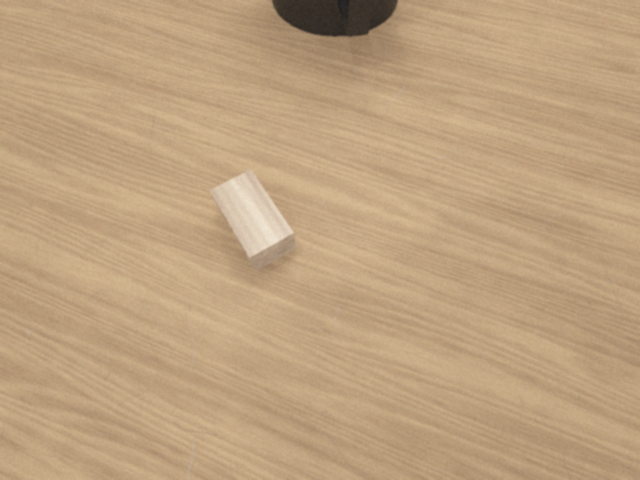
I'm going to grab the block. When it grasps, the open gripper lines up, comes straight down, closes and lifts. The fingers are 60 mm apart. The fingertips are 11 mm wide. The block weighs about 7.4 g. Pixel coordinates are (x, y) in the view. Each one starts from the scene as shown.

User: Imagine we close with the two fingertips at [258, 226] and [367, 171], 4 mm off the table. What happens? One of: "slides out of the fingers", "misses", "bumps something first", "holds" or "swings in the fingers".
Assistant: bumps something first

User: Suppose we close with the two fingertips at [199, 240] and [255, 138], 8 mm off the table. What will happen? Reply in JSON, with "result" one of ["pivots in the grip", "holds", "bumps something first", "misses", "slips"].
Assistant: {"result": "slips"}

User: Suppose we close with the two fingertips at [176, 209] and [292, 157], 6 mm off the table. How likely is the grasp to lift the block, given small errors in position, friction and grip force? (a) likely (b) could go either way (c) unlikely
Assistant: b
